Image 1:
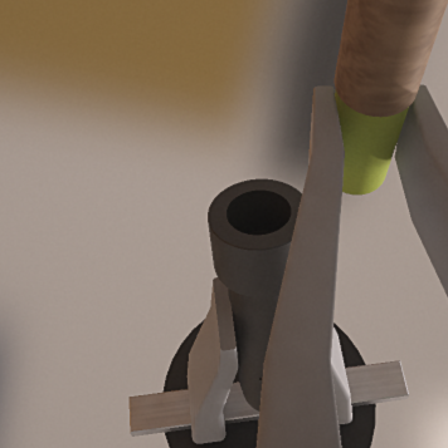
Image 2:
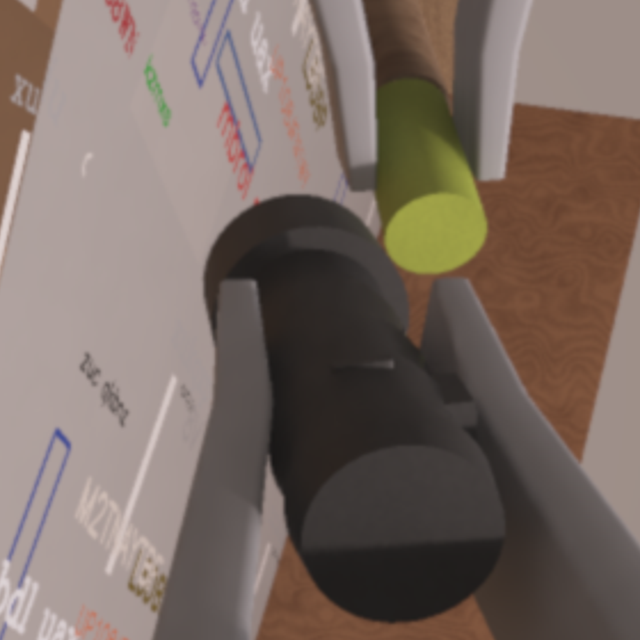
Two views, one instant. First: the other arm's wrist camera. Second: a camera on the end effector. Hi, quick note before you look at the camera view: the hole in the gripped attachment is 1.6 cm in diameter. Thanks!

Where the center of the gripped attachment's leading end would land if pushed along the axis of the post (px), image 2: (284, 223)
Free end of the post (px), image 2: (435, 234)
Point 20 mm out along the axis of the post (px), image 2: (460, 322)
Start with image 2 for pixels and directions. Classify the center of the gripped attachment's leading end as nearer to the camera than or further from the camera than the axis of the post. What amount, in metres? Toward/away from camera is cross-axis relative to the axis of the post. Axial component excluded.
Nearer, 0.008 m
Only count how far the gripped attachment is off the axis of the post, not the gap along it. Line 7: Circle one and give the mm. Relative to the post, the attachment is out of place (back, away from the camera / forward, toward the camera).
Forward, toward the camera, 8 mm
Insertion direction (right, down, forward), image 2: [0.03, -0.68, 0.74]
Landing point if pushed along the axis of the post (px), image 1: (259, 185)
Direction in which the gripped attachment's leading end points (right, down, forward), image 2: [0.01, -0.37, 0.93]
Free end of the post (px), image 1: (354, 166)
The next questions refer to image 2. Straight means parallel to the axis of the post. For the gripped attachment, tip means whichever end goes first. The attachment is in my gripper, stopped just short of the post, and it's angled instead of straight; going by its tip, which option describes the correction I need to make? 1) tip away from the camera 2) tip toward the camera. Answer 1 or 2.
2
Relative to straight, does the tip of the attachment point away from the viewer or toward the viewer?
away
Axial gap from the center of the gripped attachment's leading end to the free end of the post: 0.014 m
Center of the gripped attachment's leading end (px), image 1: (258, 211)
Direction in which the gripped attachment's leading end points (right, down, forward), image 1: [-0.08, -0.81, -0.58]
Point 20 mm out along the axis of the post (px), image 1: (344, 205)
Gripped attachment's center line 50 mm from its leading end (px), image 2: (357, 430)
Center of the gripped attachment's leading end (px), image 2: (292, 281)
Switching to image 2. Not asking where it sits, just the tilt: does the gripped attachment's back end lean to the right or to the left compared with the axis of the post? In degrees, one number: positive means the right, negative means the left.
7
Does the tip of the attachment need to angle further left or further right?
Further right
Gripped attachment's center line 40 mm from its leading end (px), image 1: (266, 317)
